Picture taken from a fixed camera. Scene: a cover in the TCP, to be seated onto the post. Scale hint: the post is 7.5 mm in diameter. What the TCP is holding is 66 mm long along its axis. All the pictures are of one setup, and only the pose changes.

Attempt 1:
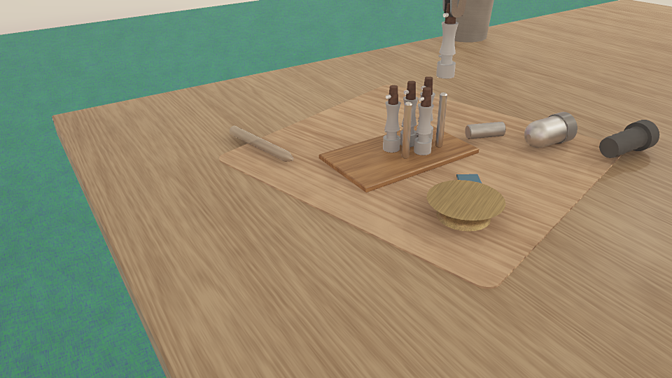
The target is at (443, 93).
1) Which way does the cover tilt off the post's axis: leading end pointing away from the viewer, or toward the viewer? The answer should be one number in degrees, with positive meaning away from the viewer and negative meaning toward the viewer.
0

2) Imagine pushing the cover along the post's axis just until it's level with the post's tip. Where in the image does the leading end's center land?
(443, 93)

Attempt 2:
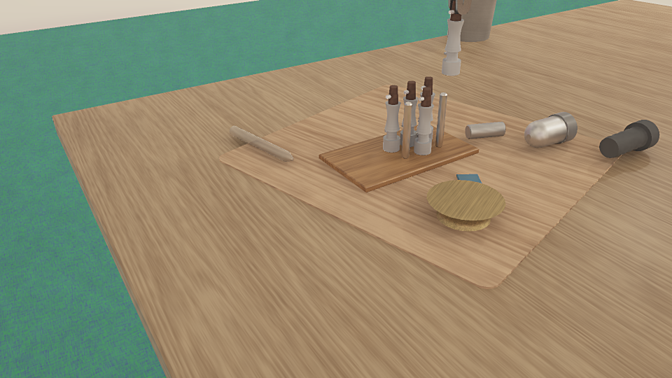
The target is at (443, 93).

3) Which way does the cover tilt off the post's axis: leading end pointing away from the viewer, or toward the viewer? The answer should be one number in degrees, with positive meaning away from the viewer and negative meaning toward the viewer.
0

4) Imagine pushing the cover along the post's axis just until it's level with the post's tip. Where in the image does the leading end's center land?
(448, 92)

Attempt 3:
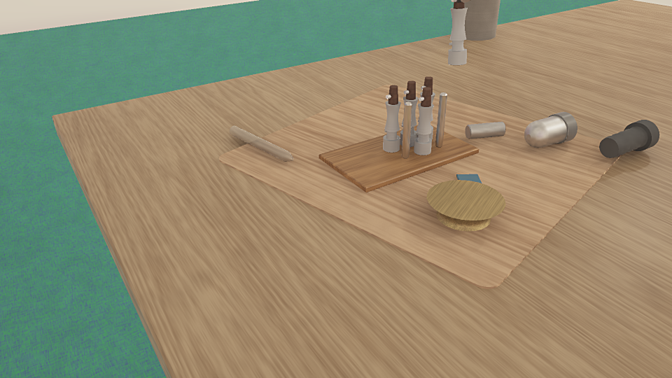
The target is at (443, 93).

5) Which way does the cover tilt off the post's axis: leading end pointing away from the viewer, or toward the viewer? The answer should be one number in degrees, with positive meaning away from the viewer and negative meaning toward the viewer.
-6

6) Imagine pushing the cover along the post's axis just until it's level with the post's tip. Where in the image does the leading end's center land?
(454, 93)
